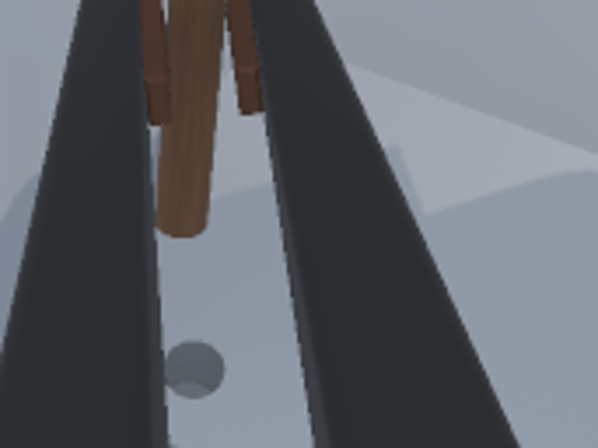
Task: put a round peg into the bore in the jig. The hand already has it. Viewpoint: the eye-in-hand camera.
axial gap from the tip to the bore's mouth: 9.4 mm
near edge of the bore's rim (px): (191, 398)
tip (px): (181, 221)
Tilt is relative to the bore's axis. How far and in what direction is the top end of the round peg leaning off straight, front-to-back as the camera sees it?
22° away from the camera
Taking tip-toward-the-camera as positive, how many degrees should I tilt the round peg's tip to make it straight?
-22 degrees
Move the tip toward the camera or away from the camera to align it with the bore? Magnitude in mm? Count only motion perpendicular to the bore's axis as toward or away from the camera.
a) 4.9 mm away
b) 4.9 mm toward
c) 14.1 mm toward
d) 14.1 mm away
c
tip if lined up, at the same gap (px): (198, 334)
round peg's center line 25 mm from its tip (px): (194, 41)
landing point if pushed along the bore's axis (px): (177, 258)
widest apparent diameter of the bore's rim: 62 px
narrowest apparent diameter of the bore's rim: 58 px
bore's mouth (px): (193, 369)
